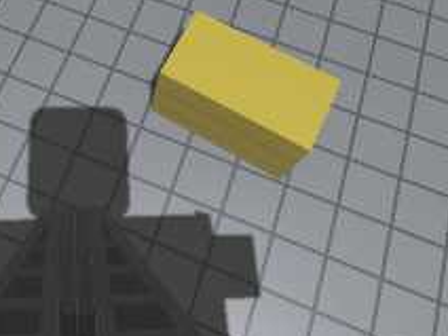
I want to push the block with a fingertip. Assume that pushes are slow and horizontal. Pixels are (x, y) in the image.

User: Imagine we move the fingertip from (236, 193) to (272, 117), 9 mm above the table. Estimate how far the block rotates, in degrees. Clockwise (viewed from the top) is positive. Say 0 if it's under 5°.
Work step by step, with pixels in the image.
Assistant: In the image, it goes mostly up.
The center of mass is at (238, 96). Projected to the push's height, it's at (233, 105).
The push's line passes right of the center of mass.
Pushing up, right of the center of mass, turns it counterclockwise.
Answer: -34
